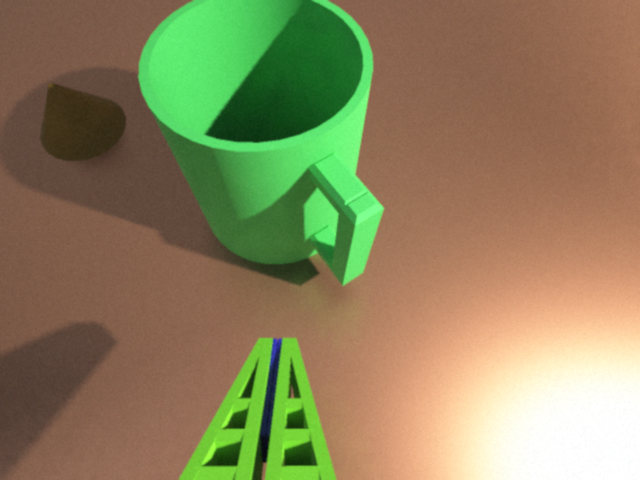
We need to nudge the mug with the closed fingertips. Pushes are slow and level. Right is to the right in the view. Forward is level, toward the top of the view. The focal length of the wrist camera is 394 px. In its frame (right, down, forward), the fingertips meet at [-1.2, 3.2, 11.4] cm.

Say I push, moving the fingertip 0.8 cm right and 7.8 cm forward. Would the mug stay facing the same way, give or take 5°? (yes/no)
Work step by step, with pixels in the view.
The push goes from [278, 351] to [308, 137].
In the view, it goes mostly up.
The center of mass is at [278, 161]. Projected to the push's height, it's at [270, 102].
The push's line passes right of the center of mass.
Pushing up, right of the center of mass, turns it counterclockwise.
Answer: no

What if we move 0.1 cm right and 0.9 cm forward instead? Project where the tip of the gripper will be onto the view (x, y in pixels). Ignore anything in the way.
[284, 321]

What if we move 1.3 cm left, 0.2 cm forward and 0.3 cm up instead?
[231, 340]
